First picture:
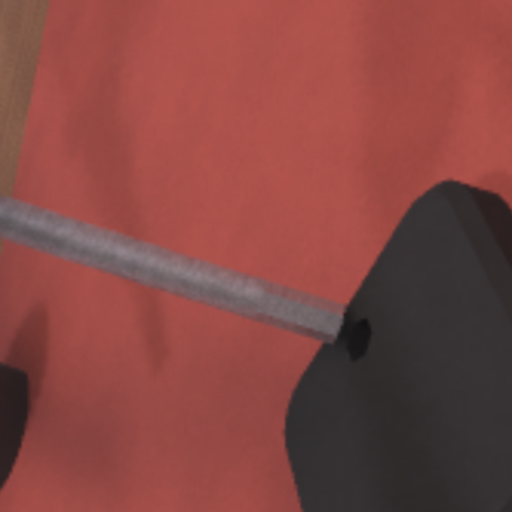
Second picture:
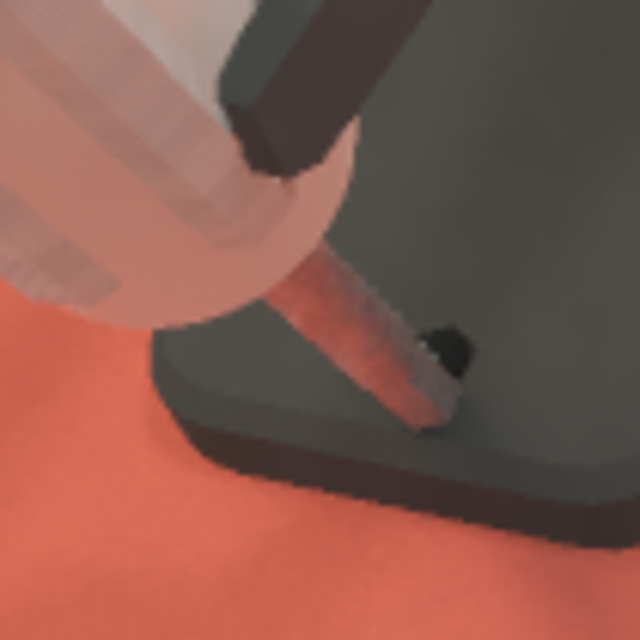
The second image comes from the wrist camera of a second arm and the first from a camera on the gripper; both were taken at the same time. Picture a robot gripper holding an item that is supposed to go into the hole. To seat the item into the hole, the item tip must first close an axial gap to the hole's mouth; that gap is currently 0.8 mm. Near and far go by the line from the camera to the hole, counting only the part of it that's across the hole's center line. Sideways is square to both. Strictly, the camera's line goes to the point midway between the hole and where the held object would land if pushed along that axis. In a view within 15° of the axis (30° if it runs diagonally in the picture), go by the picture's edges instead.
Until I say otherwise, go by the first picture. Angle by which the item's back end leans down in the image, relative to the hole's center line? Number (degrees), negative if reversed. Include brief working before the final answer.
Leading end at (340, 325)
30 mm back along its center line: (97, 247)
If it were straight, that would be at (104, 261)
The difference has a component of 12.0 px up in the image
At about 8.86 px/mm, that's 12.0 / 8.86 = 1.4 mm
Its back end leans asin(1.4 / 30) = 3° that way, so its leading end points down in the image
Answer: -3

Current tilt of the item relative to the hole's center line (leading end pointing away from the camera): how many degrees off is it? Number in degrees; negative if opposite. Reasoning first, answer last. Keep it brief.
If it were straight, the item would be seen about 62° from end-on
It's seen about 83° from end-on
Its back end leans 83 - 62 = 21° away from the camera, so its leading end points towards the camera
Answer: -21

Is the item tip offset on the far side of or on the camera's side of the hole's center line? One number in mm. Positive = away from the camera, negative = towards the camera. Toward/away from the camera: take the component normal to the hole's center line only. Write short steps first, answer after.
The first picture: leading end at (340, 325), hole at (359, 339)
The second picture: leading end at (426, 396), hole at (437, 357)
Let g be the gap along the axis, d the offset away from the first picture's camera, and s the offset downward in the first picture
s ≈ -1.1 mm
In the first picture it looks 2.5 mm out along the axis: 0.87 g + 0.49 d = 2.5
In the second picture it looks -2.0 mm out along the axis: 0.67 g - 0.73 d - 0.15 s = -2.0
Solving: g = 0.8 mm, d = 3.7 mm
Answer: 3.7

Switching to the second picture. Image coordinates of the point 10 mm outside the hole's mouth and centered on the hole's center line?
(388, 262)

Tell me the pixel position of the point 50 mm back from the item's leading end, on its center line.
(149, 129)

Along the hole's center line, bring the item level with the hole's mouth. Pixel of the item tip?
(430, 404)

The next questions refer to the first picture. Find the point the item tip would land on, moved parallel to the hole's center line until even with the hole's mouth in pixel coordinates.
(346, 326)
